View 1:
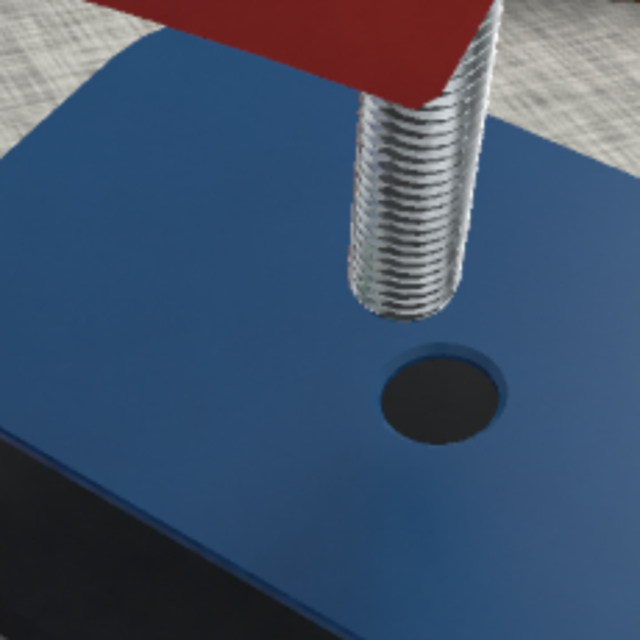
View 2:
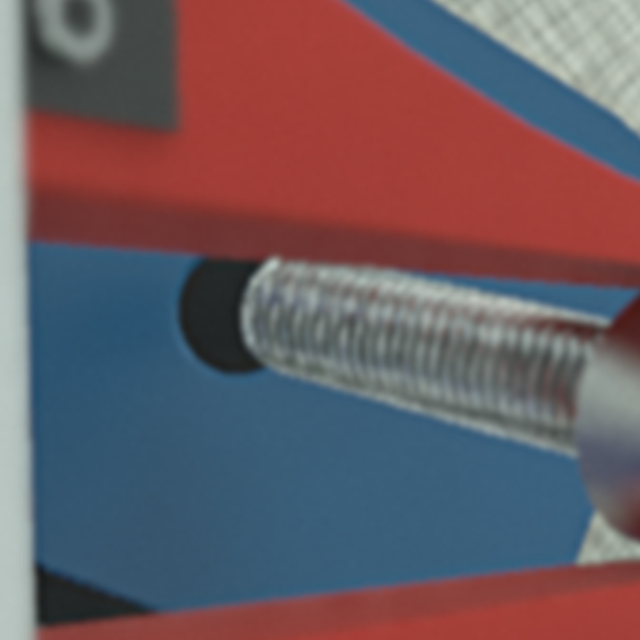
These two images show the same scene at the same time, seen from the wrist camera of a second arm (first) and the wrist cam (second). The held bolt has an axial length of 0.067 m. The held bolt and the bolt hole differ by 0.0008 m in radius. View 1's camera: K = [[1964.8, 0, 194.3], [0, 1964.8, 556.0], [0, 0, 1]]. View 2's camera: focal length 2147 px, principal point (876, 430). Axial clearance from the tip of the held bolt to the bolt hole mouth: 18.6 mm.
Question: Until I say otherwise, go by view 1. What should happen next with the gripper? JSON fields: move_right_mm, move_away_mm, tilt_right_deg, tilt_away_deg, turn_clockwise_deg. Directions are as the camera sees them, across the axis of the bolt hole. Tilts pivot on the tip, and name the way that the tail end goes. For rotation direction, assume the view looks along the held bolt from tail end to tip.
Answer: {"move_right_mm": 3.4, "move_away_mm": -0.6, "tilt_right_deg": -5, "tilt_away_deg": 10, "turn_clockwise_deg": 0}
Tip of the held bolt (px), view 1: (403, 278)
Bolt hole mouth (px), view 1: (439, 393)
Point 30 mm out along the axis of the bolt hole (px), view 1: (432, 202)
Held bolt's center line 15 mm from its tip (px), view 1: (412, 194)
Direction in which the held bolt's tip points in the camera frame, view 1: [0.03, 0.43, 0.90]
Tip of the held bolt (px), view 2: (291, 312)
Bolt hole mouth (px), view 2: (242, 312)
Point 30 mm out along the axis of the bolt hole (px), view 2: (379, 309)
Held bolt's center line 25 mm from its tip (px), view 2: (447, 351)
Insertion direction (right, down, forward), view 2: [-0.66, -0.03, 0.75]
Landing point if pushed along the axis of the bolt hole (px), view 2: (210, 313)
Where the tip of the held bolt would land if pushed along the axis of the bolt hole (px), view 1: (409, 391)
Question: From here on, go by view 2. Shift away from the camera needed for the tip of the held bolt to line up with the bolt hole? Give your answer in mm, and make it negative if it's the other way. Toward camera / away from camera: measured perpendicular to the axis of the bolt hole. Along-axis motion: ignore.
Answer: +3
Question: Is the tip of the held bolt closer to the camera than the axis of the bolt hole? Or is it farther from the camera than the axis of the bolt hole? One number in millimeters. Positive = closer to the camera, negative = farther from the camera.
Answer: +3
